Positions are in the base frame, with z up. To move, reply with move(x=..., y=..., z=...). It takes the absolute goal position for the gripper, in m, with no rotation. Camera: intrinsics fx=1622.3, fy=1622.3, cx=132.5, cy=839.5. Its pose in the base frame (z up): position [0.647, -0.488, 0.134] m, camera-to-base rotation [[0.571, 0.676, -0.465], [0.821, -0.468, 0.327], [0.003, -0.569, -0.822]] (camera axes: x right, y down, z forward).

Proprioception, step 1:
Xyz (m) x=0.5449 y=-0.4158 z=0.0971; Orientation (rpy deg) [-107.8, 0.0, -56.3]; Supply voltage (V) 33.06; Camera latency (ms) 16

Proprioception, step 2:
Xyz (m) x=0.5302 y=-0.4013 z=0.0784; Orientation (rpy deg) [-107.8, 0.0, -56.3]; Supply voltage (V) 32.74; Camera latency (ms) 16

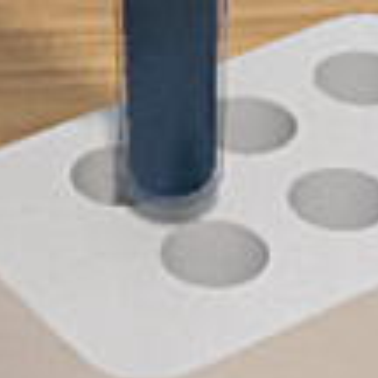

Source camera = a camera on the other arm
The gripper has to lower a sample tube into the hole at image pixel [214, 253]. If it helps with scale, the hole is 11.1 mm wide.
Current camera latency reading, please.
16 ms
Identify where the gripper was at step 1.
x=0.5449 y=-0.4158 z=0.0971
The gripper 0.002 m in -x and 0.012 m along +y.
move(x=0.5282, y=-0.3893, z=0.0784)
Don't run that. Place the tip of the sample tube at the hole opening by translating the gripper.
move(x=0.5383, y=-0.4018, z=0.0748)
